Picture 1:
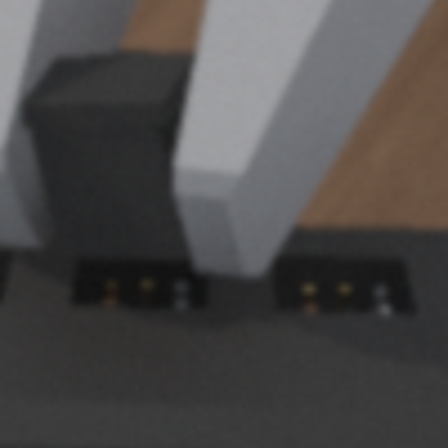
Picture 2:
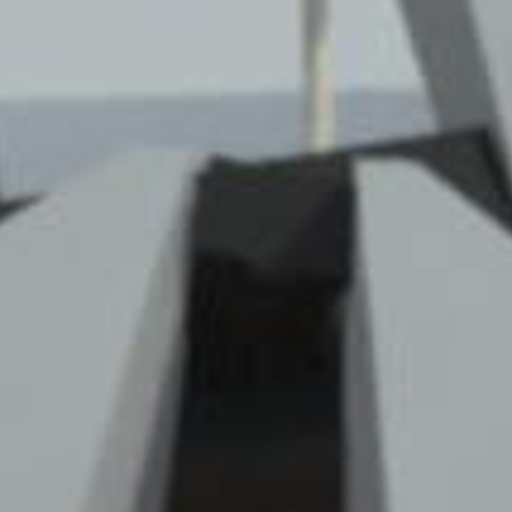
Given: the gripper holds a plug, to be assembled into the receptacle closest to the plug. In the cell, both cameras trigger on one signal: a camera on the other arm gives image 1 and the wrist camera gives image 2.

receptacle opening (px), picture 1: (140, 279)
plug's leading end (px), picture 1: (140, 233)
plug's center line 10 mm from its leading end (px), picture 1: (117, 126)
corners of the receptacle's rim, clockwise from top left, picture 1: (77, 250), (207, 253), (208, 309), (68, 306)
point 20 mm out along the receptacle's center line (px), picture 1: (140, 61)
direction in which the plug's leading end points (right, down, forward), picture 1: [0.20, 0.88, 0.42]
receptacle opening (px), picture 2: (249, 336)
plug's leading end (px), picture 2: (248, 310)
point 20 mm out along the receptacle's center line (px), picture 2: (245, 211)
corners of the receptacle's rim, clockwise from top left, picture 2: (177, 302), (303, 281), (324, 371), (193, 393)
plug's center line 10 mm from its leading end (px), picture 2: (270, 246)
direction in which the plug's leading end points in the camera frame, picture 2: [-0.14, 0.68, 0.72]
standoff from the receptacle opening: 4.5 mm
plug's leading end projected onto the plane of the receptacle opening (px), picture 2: (249, 336)
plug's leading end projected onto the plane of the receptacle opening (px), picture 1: (140, 279)
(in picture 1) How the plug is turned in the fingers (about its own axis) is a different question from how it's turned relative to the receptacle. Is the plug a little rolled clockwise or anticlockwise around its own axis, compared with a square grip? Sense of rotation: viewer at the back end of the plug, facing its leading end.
clockwise
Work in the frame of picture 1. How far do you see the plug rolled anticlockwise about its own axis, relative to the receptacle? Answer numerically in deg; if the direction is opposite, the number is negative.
-18
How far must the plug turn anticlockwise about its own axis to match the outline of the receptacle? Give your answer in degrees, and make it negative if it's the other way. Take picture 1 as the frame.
+18
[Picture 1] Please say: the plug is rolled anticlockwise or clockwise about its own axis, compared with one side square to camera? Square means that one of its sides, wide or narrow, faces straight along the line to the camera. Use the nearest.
clockwise
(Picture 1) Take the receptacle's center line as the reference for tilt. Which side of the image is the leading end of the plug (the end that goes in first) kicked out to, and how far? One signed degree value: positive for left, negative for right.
-11°
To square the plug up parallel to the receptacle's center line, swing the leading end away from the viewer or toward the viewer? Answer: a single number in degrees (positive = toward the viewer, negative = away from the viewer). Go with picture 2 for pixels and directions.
-2
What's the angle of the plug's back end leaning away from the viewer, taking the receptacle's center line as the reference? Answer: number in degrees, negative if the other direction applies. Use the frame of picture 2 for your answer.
+2
